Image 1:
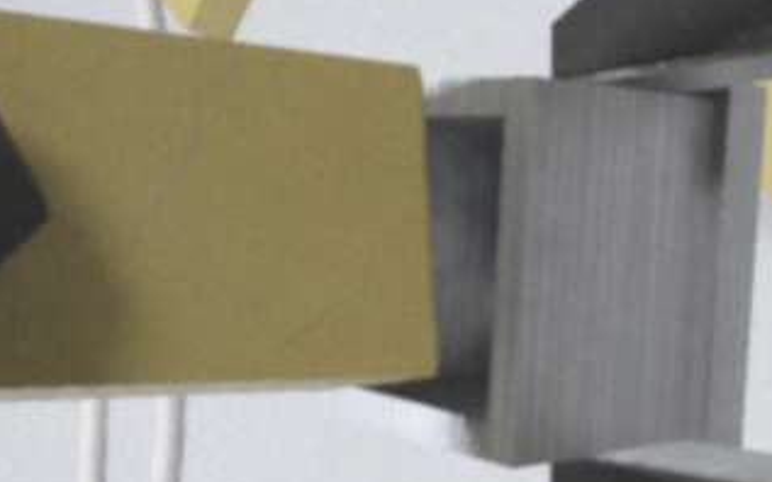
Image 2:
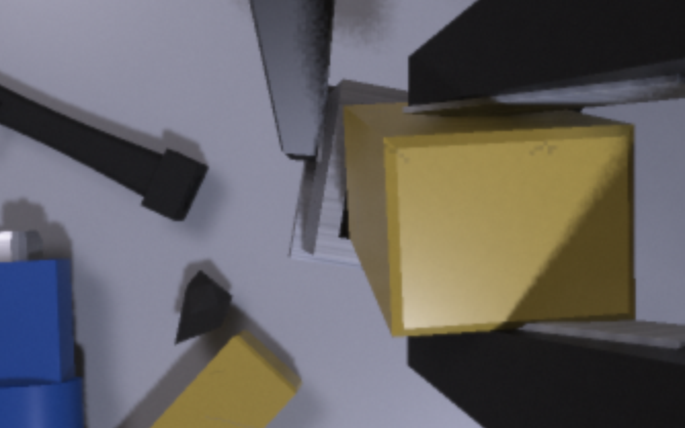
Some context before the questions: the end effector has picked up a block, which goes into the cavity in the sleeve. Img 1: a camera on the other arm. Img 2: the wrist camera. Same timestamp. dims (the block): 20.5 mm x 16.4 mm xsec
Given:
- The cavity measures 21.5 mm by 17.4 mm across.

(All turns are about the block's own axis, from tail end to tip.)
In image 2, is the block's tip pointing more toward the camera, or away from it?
away
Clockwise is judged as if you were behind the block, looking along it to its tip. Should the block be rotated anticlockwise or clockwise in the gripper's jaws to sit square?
clockwise
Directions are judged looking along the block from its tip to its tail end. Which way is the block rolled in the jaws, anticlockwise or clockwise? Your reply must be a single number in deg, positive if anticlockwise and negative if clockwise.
-3.5
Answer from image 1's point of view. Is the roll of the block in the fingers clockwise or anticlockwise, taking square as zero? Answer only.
anticlockwise
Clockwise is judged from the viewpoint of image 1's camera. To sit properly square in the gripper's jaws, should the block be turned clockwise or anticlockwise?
clockwise
